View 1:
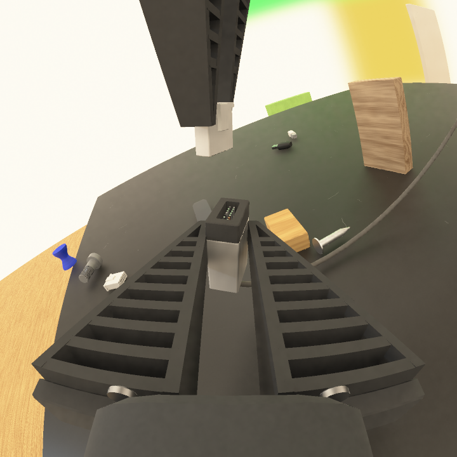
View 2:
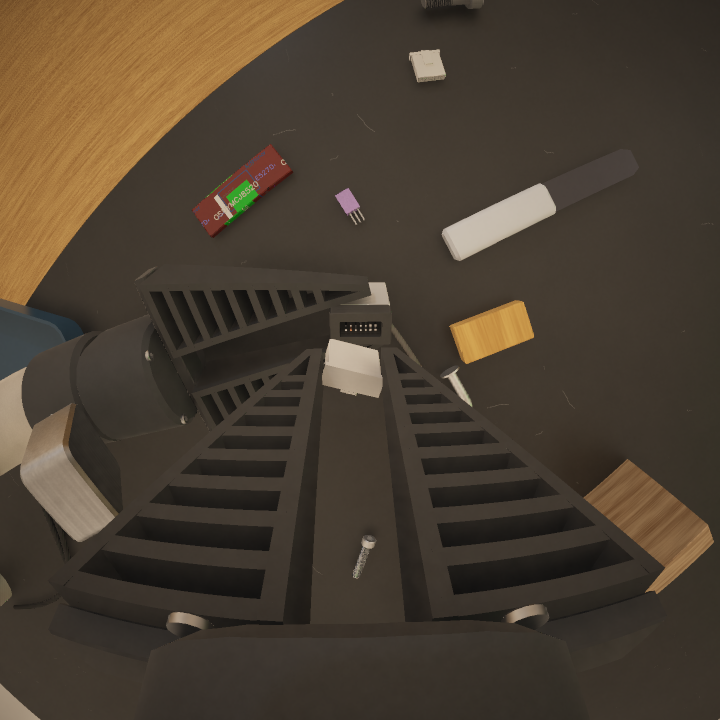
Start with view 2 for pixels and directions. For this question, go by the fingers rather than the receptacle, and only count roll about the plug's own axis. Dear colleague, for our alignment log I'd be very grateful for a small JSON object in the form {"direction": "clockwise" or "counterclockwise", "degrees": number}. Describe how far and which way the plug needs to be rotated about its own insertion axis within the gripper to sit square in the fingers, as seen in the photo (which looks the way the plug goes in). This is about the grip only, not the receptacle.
{"direction": "counterclockwise", "degrees": 17}

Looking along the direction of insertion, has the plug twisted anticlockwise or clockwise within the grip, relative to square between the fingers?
clockwise

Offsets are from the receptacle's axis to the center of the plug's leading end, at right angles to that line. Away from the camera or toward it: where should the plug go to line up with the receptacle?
Away from it

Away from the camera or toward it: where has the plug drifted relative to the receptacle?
Toward it

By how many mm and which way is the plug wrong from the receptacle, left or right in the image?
3.4 mm left

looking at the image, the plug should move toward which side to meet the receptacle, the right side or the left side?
the right side

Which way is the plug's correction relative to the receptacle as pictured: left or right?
Right

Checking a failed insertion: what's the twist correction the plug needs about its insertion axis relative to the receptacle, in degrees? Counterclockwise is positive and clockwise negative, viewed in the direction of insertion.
17°

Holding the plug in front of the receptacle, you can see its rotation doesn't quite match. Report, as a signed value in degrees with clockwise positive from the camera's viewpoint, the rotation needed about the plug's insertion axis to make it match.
-17 degrees
